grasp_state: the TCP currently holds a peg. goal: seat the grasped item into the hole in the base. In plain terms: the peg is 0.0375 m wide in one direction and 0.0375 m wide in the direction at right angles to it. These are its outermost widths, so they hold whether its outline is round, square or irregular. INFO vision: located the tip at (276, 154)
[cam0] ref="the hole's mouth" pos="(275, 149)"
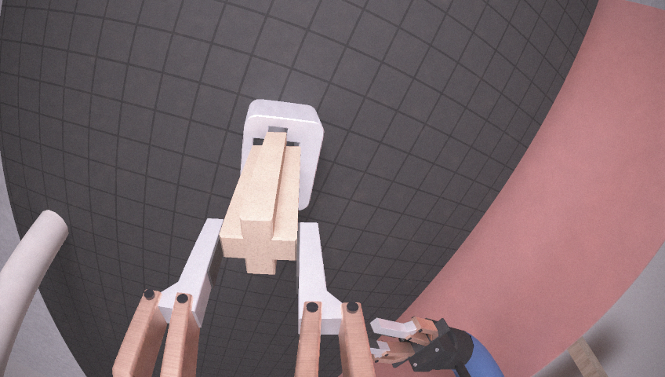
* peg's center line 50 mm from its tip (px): (269, 187)
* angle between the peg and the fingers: 0°
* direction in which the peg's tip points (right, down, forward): [-0.07, -0.53, 0.85]
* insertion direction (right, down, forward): [-0.18, -0.54, 0.82]
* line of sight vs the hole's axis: 25°
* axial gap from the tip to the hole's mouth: 13.3 mm
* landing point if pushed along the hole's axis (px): (276, 147)
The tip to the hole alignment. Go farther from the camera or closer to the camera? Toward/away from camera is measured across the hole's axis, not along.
farther
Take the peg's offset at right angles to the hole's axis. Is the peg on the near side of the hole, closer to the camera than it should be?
Yes
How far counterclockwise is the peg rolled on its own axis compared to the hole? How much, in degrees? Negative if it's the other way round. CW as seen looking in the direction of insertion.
7
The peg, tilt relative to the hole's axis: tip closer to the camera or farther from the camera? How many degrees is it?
farther, 1°
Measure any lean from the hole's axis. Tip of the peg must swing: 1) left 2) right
1
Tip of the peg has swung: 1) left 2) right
2
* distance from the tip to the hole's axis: 2.0 mm
